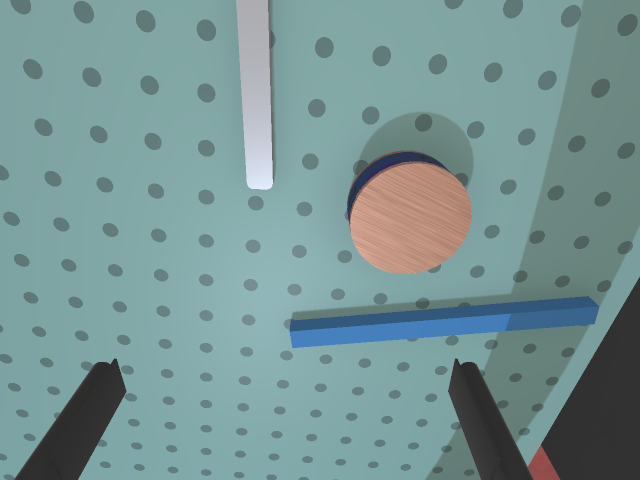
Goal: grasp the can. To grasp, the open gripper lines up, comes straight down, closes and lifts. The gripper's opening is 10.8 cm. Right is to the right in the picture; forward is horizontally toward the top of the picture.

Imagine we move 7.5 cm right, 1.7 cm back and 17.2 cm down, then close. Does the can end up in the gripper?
Yes.

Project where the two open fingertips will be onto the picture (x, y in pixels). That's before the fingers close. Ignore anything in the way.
[333, 216] and [478, 216]

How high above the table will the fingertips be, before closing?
1.9 cm
